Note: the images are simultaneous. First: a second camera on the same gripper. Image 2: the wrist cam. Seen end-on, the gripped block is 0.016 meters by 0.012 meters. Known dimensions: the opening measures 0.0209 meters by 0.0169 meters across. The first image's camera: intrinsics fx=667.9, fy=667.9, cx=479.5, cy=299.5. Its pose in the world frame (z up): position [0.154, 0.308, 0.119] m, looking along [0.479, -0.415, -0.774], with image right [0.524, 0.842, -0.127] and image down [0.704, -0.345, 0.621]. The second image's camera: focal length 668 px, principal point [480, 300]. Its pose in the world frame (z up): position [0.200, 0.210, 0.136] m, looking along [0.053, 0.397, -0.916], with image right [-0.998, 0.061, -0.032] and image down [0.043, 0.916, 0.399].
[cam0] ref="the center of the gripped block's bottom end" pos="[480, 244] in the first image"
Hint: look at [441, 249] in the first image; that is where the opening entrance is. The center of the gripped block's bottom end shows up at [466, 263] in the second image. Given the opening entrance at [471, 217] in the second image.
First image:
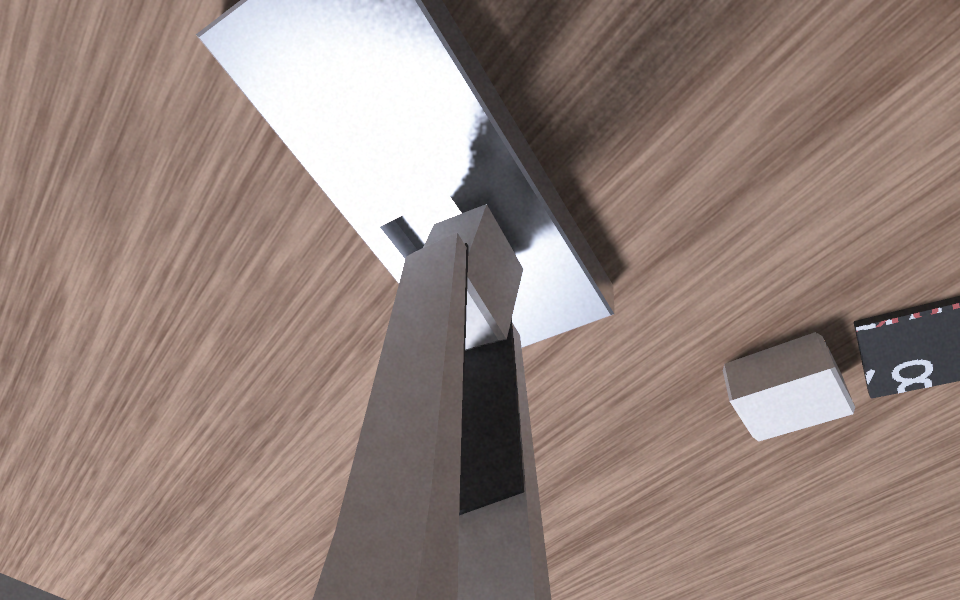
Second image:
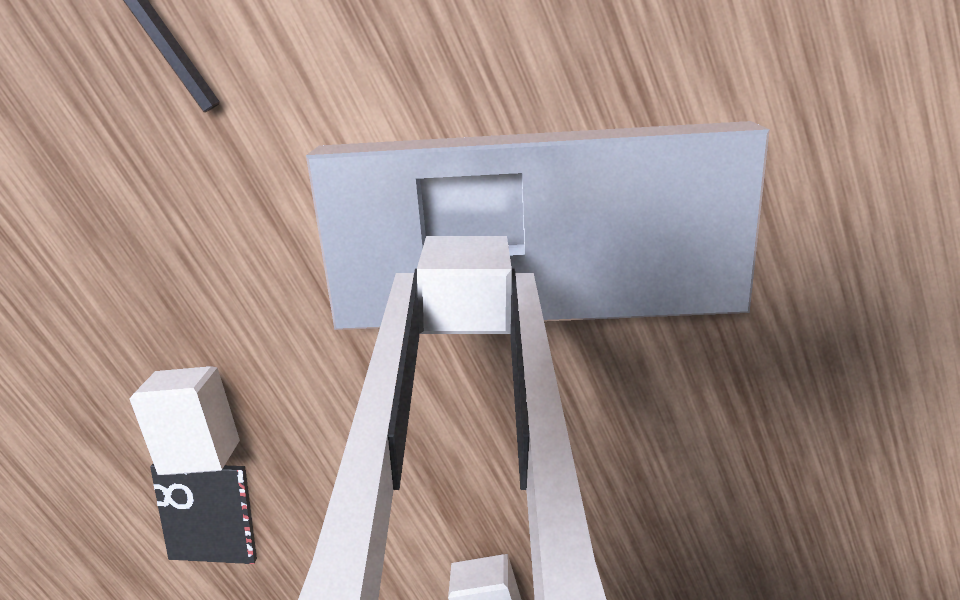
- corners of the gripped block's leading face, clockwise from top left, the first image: [441, 223], [485, 207], [518, 263], [475, 278]
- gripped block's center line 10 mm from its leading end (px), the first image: [469, 273]
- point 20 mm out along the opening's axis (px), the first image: [422, 310]
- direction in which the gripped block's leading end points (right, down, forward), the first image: [0.19, -0.61, 0.77]
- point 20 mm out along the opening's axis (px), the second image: [466, 250]
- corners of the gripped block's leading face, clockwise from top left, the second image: [431, 239], [501, 239], [501, 286], [432, 286]
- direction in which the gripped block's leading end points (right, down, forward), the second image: [0.00, -0.35, 0.94]
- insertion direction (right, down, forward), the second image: [0.03, -0.40, 0.92]
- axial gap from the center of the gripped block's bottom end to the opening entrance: 2.3 mm
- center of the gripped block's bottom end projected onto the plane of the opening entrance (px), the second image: [467, 259]
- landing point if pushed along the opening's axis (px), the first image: [481, 237]
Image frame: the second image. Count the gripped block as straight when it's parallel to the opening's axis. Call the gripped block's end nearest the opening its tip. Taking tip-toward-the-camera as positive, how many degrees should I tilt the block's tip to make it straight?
3.4 degrees
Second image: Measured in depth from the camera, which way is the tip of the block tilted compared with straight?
Away from the camera
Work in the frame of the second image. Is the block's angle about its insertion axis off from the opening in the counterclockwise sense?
No.
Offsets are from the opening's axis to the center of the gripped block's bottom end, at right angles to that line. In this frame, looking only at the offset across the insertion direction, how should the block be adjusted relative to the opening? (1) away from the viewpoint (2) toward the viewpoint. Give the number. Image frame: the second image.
2
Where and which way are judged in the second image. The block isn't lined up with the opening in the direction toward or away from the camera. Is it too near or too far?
Too far
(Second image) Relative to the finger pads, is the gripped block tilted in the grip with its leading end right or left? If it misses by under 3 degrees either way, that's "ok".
ok
